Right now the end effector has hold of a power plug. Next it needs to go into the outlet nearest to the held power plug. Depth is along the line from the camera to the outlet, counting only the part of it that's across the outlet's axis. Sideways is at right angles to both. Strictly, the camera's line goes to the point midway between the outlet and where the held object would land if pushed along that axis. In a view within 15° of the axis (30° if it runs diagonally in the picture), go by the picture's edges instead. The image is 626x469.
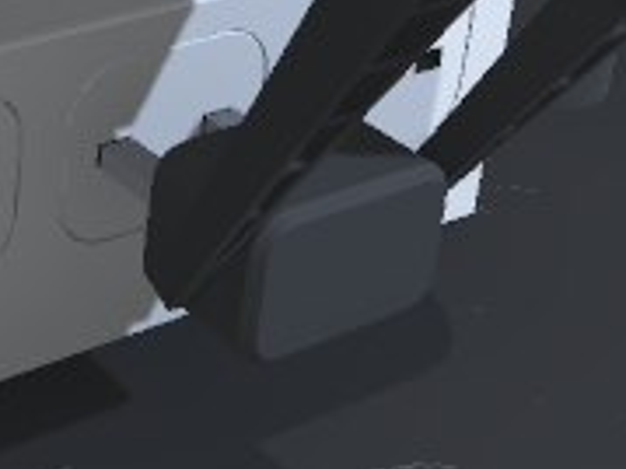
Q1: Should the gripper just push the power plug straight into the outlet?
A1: Yes. It's lined up and straight, so push it straight in.

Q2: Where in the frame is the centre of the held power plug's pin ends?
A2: (166, 136)

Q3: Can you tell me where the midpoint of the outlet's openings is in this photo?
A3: (165, 136)

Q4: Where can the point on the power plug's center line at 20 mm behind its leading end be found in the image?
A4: (252, 197)

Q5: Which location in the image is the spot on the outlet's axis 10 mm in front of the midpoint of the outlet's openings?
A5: (207, 166)

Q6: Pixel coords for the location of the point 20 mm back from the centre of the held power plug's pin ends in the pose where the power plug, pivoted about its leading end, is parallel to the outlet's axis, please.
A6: (252, 197)

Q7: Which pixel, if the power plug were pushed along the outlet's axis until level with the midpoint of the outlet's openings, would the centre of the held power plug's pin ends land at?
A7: (166, 135)
